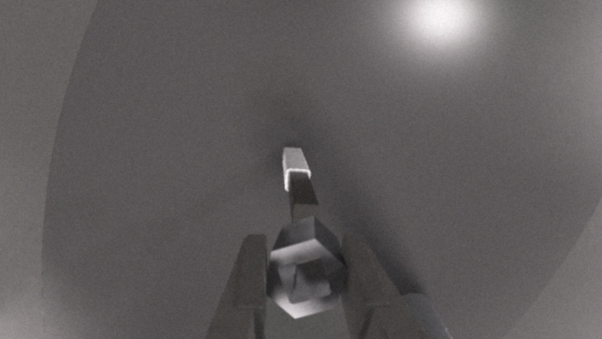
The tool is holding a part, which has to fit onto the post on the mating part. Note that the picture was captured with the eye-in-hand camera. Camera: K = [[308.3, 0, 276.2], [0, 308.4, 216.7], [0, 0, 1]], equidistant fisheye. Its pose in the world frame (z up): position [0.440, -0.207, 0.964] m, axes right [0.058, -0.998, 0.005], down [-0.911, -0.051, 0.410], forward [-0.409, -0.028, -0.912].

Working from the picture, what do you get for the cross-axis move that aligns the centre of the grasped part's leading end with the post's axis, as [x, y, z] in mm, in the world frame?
[0.6, -2.3, 0.0]
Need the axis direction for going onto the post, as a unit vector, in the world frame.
[0.00, 0.00, -1.00]
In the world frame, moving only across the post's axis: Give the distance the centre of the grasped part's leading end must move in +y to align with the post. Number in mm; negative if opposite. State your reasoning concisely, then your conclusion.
Move right ≈ 2.3 mm, along [0.27, -0.96, 0.00]
Move away from the camera ≈ 0.1 mm, along [-0.96, -0.27, 0.00]
y: 2.3 × -0.96 + 0.1 × -0.27 = -2.2 mm
=> -2.2
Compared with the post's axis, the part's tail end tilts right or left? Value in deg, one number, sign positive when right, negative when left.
-3
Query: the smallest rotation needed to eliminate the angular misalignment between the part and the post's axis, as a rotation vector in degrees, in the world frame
[7, -13, 0]
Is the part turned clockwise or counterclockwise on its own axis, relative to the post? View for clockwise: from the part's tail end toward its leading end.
Counterclockwise
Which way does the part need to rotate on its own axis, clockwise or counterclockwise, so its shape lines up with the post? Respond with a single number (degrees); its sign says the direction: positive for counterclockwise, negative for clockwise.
-23
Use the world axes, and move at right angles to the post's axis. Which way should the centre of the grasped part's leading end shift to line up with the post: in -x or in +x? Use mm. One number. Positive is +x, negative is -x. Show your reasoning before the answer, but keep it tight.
Move right ≈ 2.3 mm, along [0.27, -0.96, 0.00]
Move away from the camera ≈ 0.1 mm, along [-0.96, -0.27, 0.00]
x: 2.3 × 0.27 + 0.1 × -0.96 = 0.5 mm
=> 0.5
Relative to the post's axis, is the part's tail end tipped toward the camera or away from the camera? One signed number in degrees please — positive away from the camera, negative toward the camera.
-15
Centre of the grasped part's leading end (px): [306, 246]
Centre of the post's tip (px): [305, 216]
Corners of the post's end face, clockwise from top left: [294, 203], [319, 205], [316, 228], [292, 227]
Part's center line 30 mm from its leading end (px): [305, 271]
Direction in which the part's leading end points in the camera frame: [0.11, -0.18, 0.98]
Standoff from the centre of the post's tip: 29.4 mm
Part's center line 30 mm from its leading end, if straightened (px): [314, 290]
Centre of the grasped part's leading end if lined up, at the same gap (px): [312, 245]
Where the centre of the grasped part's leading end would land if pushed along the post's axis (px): [301, 217]
